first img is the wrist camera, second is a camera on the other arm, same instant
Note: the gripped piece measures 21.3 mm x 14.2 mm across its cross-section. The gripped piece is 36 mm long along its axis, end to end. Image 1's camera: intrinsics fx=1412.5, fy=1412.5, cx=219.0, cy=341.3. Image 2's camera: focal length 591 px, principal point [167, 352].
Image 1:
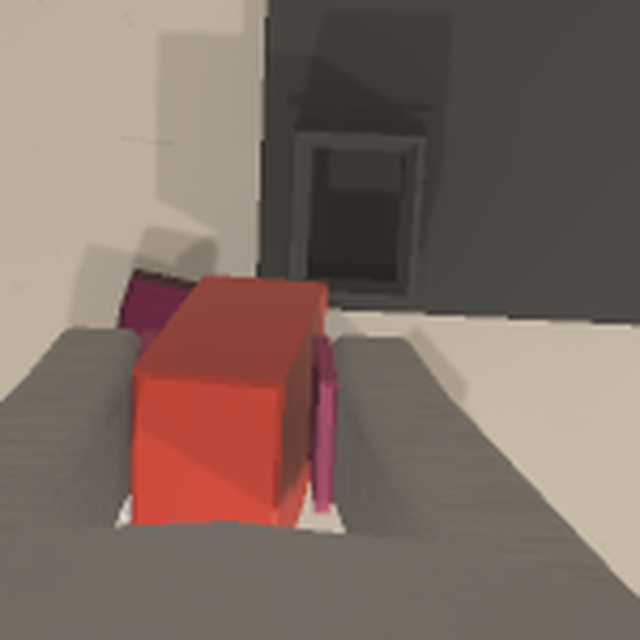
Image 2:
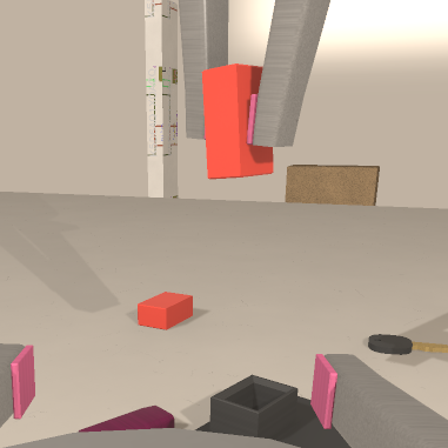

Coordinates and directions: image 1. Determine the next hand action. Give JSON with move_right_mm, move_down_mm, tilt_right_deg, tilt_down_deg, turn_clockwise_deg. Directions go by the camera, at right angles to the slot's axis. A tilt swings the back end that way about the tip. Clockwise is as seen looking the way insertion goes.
{"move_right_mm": 10.4, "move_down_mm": 0.5, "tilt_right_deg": 5, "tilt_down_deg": 0, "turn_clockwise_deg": 0}
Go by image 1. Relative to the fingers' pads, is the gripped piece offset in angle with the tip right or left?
right
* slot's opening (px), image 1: [355, 217]
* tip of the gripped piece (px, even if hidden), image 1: [262, 365]
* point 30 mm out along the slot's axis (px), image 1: [354, 260]
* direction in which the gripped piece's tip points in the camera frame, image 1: [0.18, -0.30, 0.94]
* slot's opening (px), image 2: [255, 392]
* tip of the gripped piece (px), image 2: [241, 176]
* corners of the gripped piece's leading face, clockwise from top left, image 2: [209, 179], [241, 175], [271, 173], [240, 177]
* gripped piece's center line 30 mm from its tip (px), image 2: [237, 86]
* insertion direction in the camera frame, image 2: [0.01, 0.93, 0.36]
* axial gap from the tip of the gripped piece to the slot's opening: 82.8 mm
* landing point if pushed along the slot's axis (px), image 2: [233, 385]
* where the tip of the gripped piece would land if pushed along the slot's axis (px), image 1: [294, 213]
